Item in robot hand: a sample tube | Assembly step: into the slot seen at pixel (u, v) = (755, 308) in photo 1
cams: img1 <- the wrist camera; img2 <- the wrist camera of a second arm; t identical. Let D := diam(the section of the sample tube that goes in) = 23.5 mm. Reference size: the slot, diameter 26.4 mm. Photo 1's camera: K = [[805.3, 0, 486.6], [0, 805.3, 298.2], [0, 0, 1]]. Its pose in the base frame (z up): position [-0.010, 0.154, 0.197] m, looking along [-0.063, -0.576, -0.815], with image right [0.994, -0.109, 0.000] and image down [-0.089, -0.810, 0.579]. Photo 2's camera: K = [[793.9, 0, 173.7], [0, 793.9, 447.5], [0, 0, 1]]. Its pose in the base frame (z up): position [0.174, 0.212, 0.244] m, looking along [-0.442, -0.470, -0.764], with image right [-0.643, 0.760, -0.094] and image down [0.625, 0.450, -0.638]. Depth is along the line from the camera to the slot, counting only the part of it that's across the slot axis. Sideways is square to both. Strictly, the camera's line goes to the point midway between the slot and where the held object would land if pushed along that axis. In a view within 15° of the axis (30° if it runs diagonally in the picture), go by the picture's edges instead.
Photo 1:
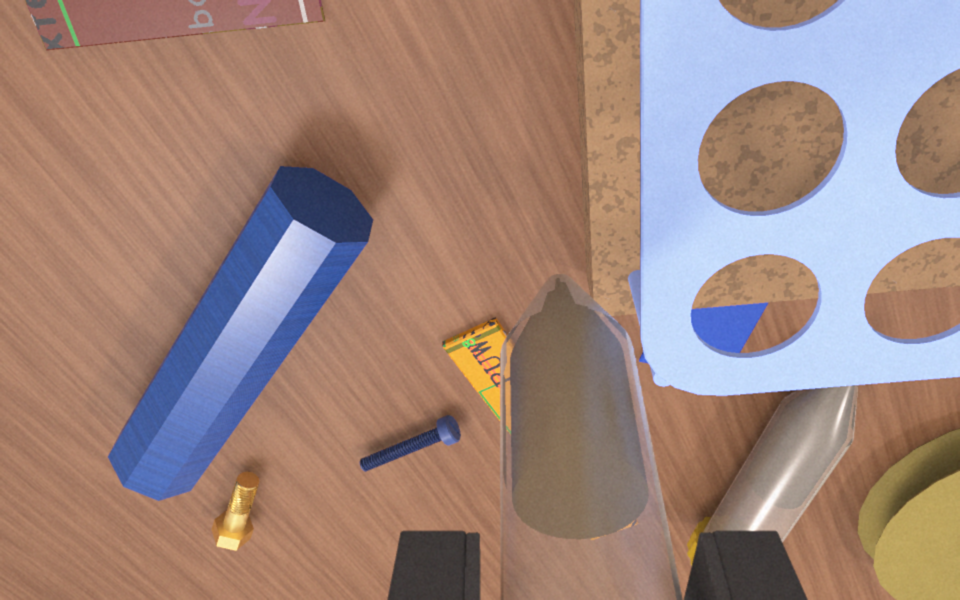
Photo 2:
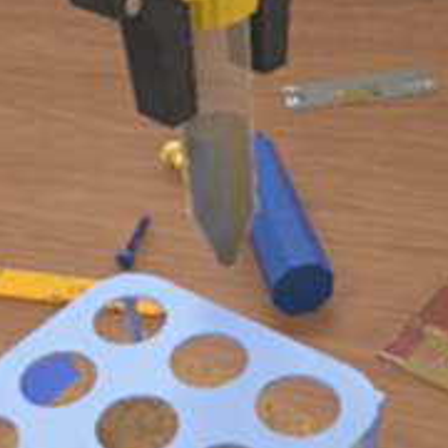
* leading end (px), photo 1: [559, 285]
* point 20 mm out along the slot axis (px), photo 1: [784, 372]
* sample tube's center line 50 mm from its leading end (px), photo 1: [579, 491]
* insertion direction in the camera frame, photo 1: [0.00, -0.58, 0.82]
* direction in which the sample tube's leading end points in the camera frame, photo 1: [0.01, -0.62, 0.78]
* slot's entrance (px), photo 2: [129, 319]
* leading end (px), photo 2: [227, 264]
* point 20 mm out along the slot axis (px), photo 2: [121, 272]
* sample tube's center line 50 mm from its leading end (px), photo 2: [215, 130]
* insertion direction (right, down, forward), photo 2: [0.09, 0.64, 0.76]
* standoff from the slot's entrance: 3.2 mm
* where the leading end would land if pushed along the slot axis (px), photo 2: [227, 271]
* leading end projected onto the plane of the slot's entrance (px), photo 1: [558, 276]

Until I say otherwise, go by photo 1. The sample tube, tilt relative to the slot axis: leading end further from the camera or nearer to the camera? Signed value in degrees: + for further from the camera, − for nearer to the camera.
-2.5

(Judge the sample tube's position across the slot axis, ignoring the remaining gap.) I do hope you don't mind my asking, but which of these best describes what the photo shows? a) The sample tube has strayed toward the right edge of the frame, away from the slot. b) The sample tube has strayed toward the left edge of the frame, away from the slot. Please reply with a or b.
b

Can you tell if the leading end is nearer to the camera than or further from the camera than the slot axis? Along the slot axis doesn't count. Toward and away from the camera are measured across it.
nearer

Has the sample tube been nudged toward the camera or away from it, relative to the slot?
Toward it

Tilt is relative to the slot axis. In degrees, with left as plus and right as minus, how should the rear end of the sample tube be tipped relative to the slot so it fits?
-1.6°

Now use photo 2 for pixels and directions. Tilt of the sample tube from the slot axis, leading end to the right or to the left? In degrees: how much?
right, 1.4°
